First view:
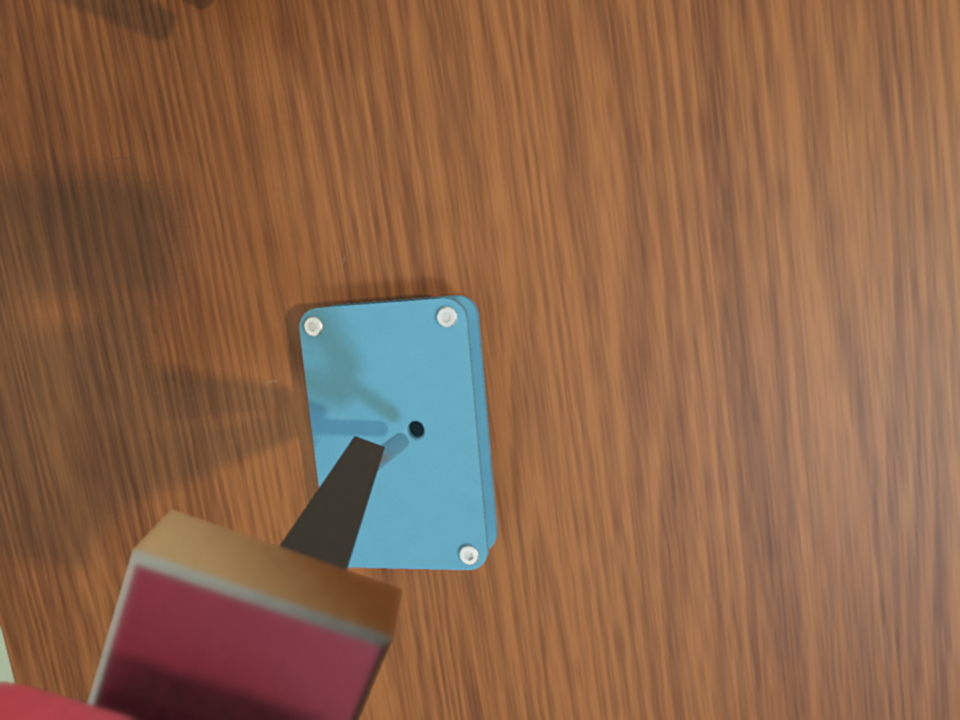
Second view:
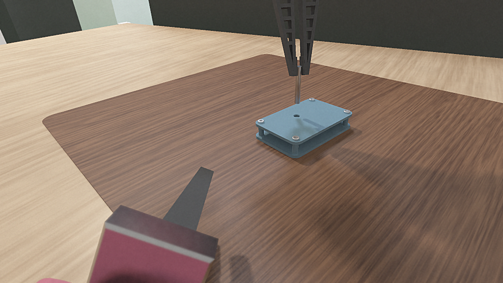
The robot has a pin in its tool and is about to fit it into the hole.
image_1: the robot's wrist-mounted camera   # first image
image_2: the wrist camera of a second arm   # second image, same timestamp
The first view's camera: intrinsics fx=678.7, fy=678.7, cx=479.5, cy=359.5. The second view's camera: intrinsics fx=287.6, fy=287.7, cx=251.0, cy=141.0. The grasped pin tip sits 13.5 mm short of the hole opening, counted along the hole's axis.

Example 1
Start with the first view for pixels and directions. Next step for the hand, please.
It's lined up and straight, so push it straight in.
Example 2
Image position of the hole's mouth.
[414, 430]
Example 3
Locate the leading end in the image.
[400, 441]
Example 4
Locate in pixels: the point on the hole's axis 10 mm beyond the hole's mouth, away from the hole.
[404, 438]
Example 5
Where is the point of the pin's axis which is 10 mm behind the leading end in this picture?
[388, 451]
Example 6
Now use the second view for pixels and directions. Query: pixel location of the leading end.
[297, 102]
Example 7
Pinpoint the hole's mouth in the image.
[296, 115]
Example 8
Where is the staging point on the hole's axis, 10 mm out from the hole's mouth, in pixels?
[297, 106]
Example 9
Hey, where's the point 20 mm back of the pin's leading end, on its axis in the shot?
[298, 82]
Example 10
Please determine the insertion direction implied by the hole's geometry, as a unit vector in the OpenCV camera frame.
[0.03, 0.86, 0.51]
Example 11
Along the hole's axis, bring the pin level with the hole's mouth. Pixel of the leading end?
[296, 115]
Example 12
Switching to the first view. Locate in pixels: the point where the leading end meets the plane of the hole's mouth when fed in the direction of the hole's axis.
[415, 429]
